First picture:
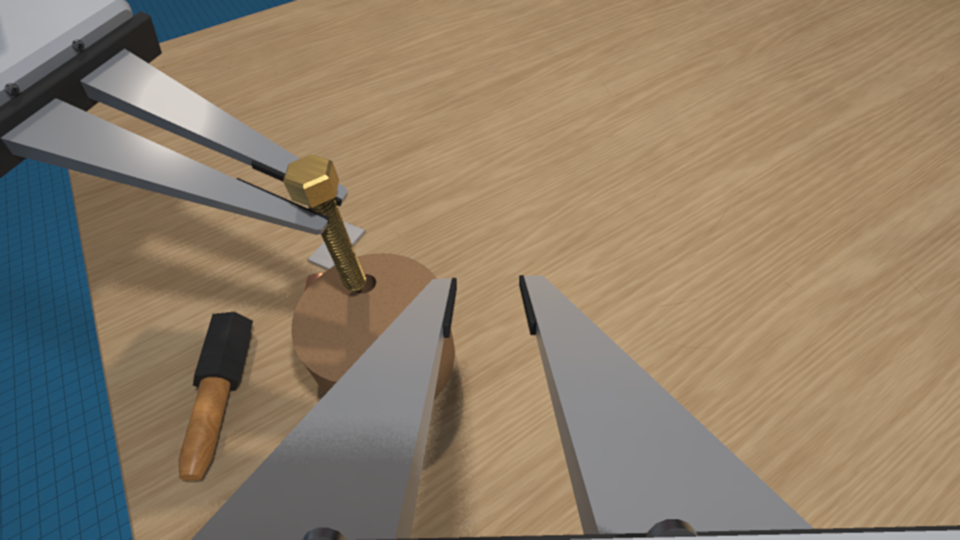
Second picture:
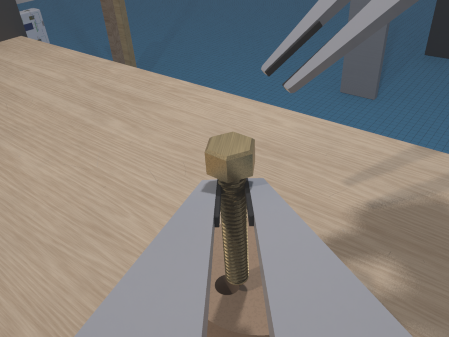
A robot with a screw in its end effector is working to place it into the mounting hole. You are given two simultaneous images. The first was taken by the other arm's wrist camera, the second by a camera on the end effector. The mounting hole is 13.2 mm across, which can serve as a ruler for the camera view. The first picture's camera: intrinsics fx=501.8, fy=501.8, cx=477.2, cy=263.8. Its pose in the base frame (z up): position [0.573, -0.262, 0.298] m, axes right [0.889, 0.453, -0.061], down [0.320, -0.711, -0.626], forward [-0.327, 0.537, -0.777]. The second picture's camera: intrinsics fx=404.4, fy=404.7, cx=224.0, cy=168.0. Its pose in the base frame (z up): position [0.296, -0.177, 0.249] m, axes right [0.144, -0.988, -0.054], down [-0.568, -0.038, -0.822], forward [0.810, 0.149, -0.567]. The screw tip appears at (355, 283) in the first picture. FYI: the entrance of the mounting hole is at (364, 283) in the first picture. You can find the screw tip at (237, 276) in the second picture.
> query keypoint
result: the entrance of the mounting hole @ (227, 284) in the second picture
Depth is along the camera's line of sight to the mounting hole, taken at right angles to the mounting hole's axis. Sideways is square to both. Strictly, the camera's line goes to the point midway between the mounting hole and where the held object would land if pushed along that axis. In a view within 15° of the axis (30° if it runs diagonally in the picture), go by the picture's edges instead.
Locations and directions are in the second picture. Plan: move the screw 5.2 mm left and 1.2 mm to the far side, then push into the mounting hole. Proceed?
Yes. It's already straight, so go ahead.
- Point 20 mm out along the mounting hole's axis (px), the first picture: (355, 260)
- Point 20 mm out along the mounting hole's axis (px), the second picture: (225, 257)
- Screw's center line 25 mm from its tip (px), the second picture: (235, 240)
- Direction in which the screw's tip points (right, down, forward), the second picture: [0.05, 0.82, 0.57]
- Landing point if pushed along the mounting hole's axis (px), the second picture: (237, 285)
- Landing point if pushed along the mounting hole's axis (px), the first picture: (358, 290)
